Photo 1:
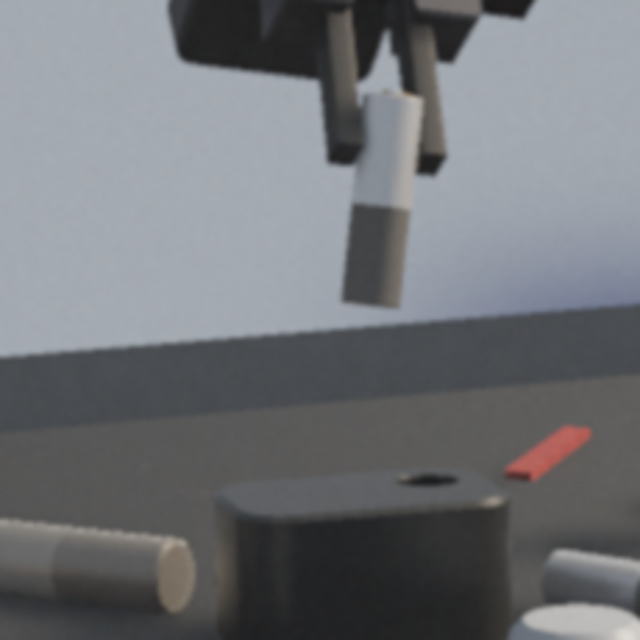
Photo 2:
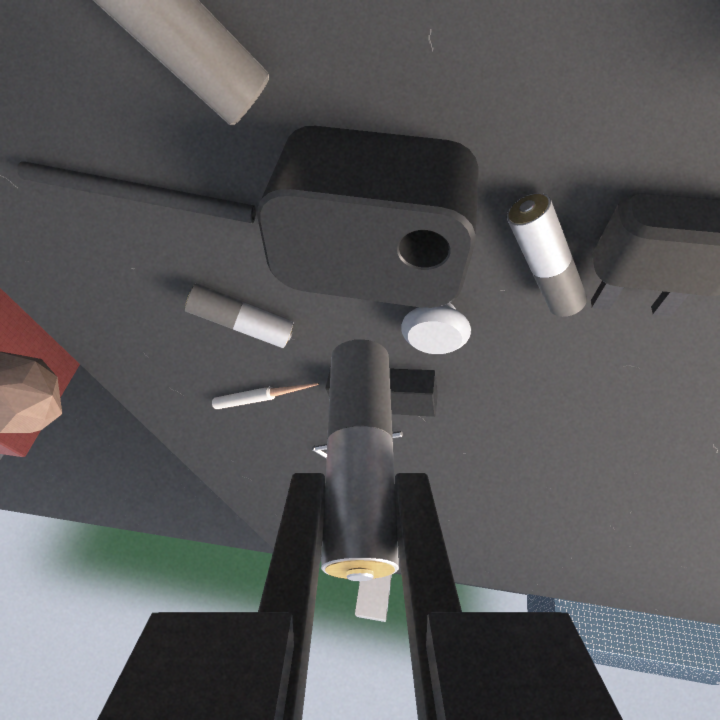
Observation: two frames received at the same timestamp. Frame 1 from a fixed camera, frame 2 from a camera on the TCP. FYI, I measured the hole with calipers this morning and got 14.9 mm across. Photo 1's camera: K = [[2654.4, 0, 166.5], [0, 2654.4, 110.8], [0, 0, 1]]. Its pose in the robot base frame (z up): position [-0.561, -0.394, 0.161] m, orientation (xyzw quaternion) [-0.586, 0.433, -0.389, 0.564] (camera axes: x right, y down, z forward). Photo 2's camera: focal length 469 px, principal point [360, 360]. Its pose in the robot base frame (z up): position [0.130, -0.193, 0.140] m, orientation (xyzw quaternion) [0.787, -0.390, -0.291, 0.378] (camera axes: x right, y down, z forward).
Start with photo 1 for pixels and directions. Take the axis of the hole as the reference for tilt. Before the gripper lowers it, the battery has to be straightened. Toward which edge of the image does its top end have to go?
Left
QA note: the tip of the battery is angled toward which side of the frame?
Left
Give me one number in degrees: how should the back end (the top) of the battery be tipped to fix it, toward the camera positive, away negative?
+6.9°
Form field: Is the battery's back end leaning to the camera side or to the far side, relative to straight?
The back end leans 6.9° to the far side.
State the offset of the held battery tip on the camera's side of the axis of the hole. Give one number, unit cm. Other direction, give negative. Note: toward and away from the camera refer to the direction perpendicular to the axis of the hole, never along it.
0.19
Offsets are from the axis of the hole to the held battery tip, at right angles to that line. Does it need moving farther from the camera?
Yes.
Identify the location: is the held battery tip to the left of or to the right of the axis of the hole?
Left
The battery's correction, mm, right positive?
12.2 mm
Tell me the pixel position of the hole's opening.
[426, 480]
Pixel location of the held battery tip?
[370, 306]
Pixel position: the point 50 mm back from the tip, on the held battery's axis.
[392, 95]
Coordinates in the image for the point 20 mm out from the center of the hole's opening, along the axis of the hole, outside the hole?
[424, 396]
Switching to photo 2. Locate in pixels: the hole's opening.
[423, 250]
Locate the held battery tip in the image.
[360, 356]
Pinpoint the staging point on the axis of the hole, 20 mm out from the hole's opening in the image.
[416, 301]
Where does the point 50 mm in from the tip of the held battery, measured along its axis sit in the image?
[360, 570]
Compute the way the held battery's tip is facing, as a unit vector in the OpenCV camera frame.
[0.00, -0.79, 0.61]
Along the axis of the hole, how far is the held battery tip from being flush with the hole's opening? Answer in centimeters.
4.21 cm
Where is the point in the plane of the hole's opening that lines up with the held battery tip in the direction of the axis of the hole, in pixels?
[383, 241]
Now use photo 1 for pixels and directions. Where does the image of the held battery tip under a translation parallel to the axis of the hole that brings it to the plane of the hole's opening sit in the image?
[375, 482]
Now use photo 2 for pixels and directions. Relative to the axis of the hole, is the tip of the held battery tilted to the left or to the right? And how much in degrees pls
Left, 9.2°
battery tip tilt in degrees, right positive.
-9.2
